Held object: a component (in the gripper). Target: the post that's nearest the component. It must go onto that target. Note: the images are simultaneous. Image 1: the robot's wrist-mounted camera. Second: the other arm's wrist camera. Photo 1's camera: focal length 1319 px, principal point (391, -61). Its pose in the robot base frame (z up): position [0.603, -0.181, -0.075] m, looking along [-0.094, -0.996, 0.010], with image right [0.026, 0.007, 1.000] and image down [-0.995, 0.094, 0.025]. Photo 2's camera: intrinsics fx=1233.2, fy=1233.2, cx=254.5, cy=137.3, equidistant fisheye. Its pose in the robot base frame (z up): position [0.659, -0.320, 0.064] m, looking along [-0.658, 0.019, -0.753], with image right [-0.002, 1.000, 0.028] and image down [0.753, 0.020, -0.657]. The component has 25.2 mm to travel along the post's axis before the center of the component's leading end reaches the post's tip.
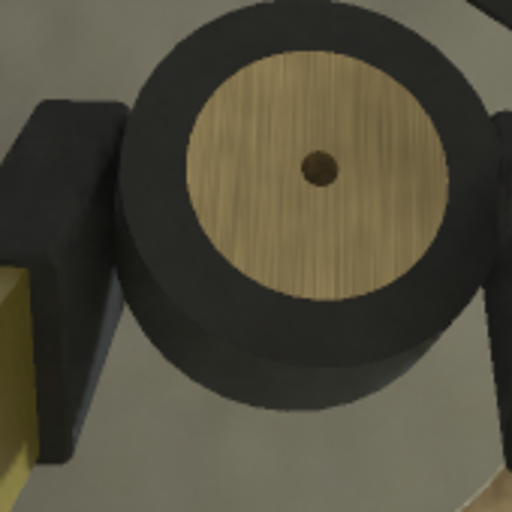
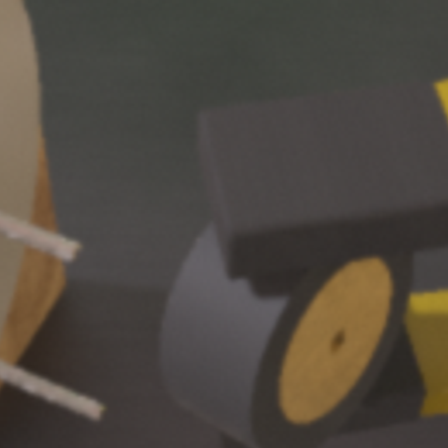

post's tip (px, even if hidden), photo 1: (301, 217)
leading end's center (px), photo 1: (291, 230)
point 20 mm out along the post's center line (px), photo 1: (292, 197)
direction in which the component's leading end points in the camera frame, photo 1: [-0.22, 0.53, 0.82]
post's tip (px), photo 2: (77, 254)
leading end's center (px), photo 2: (245, 291)
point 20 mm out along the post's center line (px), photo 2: (200, 302)
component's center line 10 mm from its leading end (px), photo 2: (299, 321)
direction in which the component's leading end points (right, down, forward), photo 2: [-0.77, -0.35, 0.54]
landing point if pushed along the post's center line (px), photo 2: (90, 232)
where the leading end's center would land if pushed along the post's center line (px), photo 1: (302, 251)
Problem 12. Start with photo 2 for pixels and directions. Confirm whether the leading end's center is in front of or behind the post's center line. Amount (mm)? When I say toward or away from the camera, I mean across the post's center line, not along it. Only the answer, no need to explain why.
1.9 mm behind
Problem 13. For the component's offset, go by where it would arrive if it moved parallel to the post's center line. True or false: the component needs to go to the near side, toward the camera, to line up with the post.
True
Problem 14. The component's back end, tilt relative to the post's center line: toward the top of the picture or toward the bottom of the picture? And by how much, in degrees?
7° down
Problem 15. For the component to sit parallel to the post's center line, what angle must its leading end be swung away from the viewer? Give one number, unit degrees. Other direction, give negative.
-18
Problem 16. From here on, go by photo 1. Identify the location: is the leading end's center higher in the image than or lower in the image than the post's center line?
lower
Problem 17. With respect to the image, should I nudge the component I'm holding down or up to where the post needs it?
up
